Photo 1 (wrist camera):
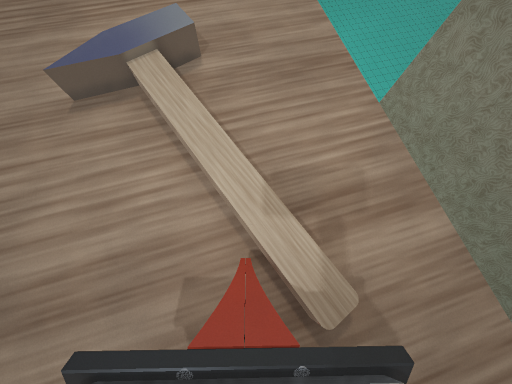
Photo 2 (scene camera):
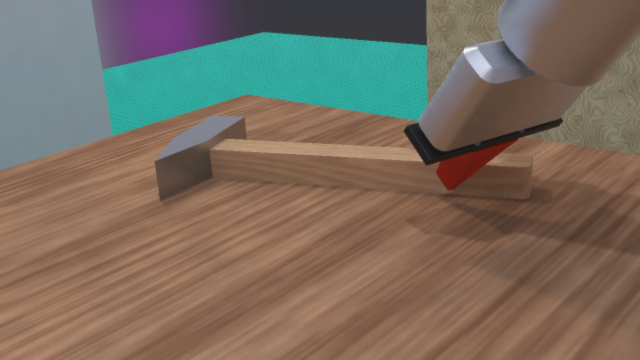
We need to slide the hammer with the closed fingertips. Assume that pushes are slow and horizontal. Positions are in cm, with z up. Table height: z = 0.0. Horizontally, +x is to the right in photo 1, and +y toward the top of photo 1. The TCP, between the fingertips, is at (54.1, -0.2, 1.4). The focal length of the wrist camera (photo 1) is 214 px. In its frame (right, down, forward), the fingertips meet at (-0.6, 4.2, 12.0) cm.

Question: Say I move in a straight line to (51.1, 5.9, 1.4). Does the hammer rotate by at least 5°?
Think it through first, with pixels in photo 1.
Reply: The push goes from (245, 267) to (201, 168).
In photo 1, it goes mostly up.
The center of mass is at (150, 62).
The push's line passes through the center of mass.
Pushing up, through the center of mass, slides it with almost no turn.
Answer: No
